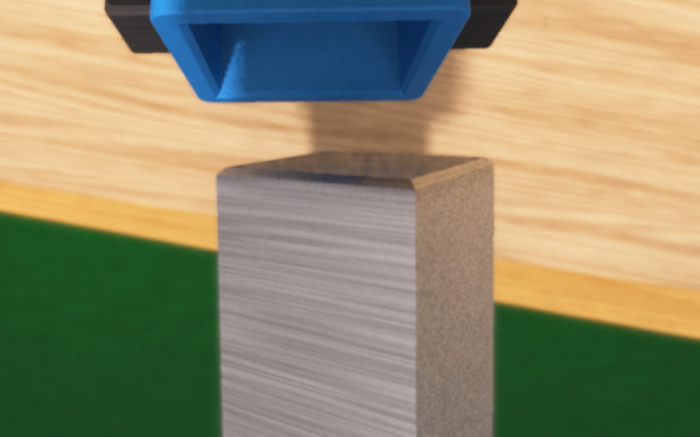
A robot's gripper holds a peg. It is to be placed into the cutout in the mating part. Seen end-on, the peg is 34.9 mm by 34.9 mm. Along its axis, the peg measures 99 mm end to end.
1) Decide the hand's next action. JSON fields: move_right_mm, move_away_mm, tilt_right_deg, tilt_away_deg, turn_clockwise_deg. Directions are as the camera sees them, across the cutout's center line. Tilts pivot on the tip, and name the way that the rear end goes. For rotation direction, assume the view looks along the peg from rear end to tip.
{"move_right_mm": -8.4, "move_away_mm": -5.4, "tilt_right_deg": 0, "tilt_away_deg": -17, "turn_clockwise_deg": 33}
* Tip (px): (360, 161)
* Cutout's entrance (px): (309, 65)
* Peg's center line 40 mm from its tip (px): (363, 388)
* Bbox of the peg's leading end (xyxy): [226, 150, 485, 179]
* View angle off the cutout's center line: 71°
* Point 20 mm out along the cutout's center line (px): (310, 183)
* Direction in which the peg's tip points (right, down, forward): [-0.02, -1.00, -0.07]
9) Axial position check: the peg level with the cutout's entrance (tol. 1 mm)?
No
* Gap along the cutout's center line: 16 mm
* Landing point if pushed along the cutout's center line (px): (358, 74)
